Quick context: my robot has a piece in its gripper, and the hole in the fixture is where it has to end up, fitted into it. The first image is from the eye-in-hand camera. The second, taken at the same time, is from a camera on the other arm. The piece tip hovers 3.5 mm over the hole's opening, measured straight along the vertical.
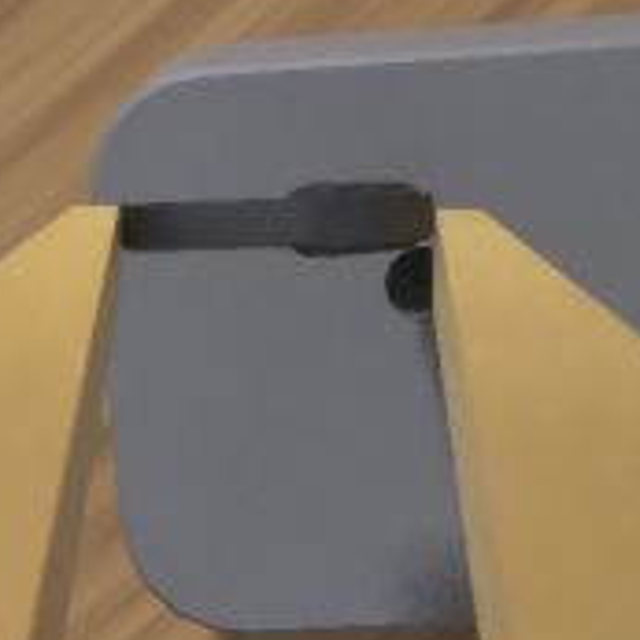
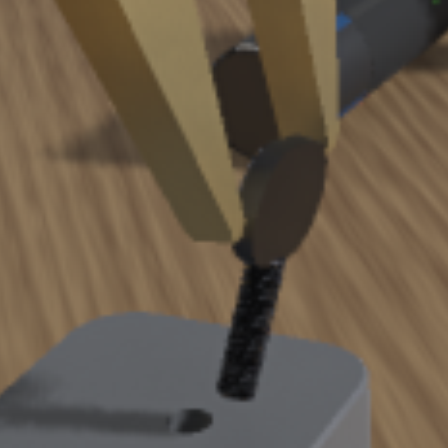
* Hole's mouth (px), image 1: [424, 284]
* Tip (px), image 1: [399, 216]
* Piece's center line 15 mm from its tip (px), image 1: [306, 220]
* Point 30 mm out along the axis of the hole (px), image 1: [395, 418]
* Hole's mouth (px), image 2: [189, 421]
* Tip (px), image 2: [235, 393]
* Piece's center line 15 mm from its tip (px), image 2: [269, 245]
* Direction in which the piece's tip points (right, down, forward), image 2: [-0.23, 0.90, 0.36]
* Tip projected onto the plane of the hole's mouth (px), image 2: [237, 425]
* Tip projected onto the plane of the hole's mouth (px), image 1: [402, 204]

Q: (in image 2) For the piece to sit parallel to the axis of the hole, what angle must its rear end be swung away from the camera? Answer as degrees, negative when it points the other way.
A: -8

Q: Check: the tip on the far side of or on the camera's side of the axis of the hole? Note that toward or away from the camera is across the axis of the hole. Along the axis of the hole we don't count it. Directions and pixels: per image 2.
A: Camera's side

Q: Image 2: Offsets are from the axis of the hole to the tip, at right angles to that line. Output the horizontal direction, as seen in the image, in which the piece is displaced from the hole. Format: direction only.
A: right

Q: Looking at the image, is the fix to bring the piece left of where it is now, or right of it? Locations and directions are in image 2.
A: The fix is to bring it left.

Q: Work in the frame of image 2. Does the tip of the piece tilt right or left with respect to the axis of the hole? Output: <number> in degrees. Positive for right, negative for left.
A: -16

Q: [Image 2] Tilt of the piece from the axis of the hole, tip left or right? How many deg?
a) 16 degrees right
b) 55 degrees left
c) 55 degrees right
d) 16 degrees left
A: d
